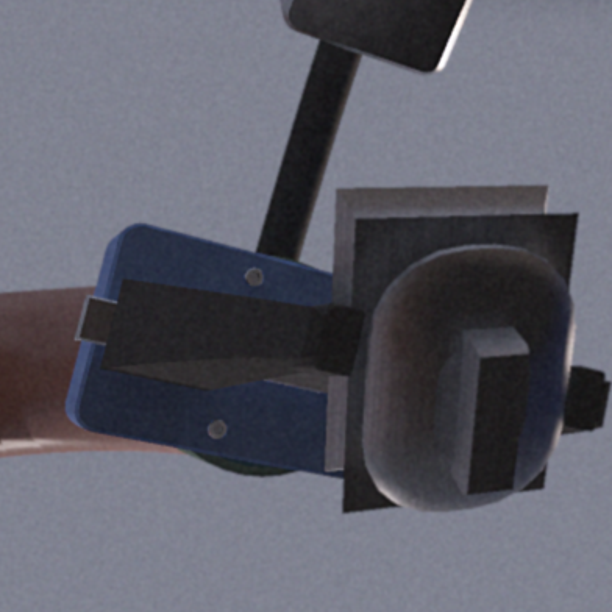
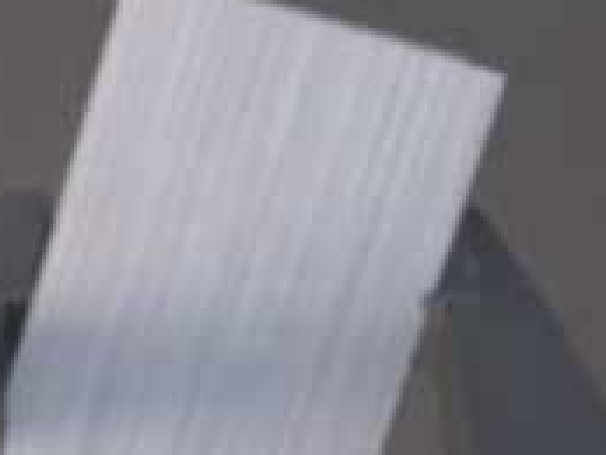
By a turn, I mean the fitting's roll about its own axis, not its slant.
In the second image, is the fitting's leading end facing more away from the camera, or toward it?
Away
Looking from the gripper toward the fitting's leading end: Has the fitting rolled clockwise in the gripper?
Yes
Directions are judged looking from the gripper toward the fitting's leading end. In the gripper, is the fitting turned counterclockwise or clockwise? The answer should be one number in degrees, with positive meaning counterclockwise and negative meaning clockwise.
-17
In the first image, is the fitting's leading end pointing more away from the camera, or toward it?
Toward
